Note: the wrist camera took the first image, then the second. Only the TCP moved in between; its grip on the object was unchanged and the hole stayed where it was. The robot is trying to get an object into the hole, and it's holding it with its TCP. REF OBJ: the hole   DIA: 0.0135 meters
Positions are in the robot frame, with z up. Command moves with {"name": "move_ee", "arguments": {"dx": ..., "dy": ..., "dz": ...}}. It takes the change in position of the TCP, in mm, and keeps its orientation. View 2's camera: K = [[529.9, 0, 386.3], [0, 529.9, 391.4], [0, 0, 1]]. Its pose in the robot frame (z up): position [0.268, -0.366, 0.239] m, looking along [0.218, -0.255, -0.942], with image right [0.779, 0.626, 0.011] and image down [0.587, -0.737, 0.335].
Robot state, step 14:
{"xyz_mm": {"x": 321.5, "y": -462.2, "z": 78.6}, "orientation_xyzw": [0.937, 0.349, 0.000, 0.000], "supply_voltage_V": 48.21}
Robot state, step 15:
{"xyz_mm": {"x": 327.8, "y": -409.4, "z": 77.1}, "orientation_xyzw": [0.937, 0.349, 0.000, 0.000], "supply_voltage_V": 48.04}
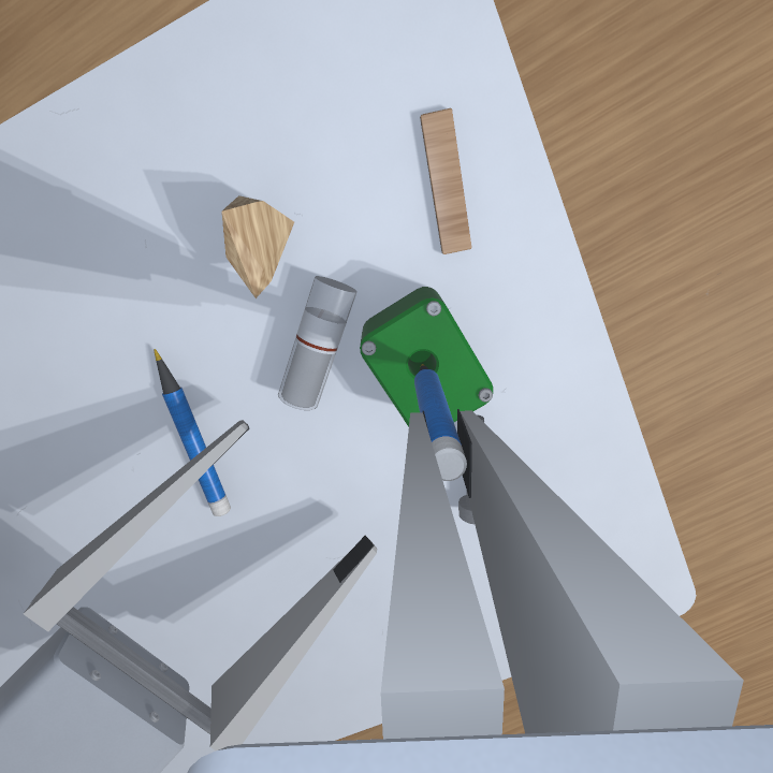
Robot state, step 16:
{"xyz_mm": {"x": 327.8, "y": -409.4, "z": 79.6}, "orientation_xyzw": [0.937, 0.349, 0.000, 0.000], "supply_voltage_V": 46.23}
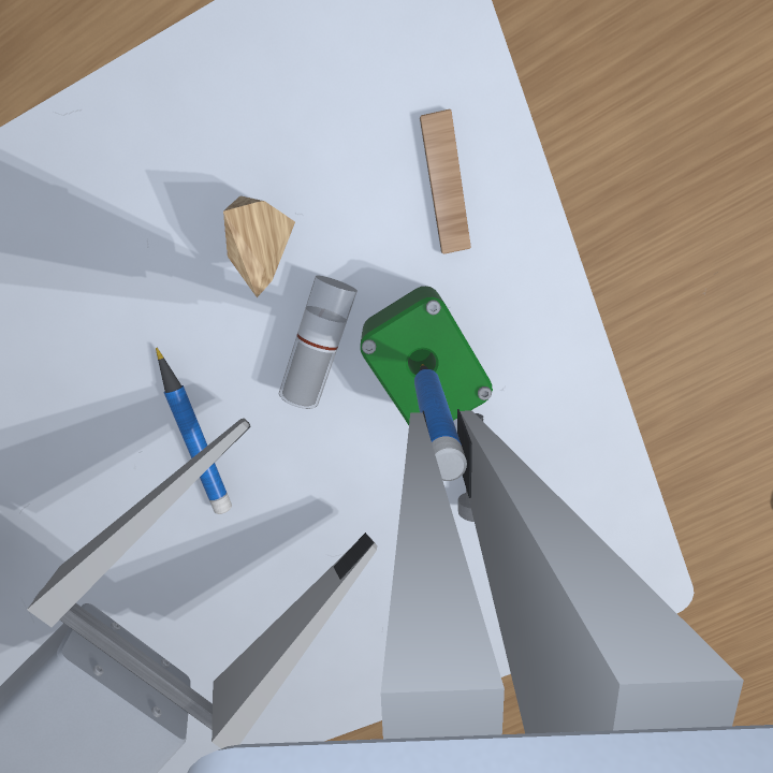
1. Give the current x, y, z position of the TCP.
{"x": 327.8, "y": -409.4, "z": 79.6}
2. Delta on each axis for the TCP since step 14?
{"x": 6.3, "y": 52.8, "z": 1.0}
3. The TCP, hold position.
{"name": "move_ee", "arguments": {"dx": 0.0, "dy": 0.0, "dz": 0.0}}
